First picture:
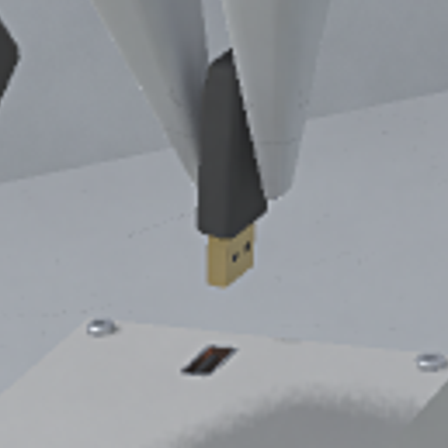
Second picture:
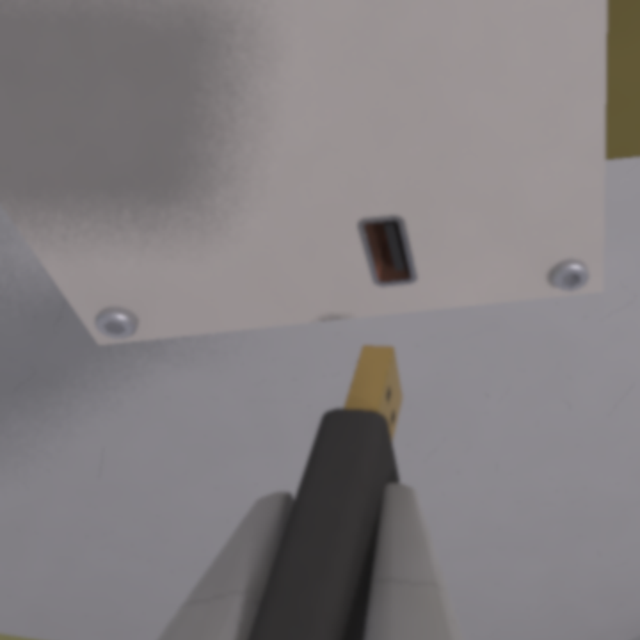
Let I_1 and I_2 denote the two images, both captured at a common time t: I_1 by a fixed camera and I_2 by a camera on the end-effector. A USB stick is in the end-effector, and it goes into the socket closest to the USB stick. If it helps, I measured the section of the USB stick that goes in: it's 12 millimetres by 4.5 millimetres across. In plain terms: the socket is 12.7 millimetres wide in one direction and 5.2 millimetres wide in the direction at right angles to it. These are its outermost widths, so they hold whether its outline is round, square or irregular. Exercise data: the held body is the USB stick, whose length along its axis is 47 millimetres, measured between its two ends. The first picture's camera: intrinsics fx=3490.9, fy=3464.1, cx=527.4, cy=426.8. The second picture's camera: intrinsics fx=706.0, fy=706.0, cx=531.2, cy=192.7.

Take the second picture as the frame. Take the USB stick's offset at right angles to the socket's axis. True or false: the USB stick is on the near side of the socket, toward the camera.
False
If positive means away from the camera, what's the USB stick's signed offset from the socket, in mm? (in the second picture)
+9.7 mm
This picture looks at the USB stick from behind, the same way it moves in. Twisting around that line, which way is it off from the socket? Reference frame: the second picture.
Clockwise.
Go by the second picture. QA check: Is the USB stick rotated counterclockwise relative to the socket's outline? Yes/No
No
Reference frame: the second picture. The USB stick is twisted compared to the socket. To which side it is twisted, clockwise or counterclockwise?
Clockwise
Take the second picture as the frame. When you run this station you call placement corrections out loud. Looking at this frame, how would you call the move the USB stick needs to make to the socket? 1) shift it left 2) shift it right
1
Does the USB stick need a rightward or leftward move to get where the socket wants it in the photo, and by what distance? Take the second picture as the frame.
Leftward, 0.9 mm
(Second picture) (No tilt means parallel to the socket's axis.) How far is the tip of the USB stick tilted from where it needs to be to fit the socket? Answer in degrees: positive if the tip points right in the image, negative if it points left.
+8°
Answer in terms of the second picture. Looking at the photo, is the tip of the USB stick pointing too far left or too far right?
It's pointing too far right.
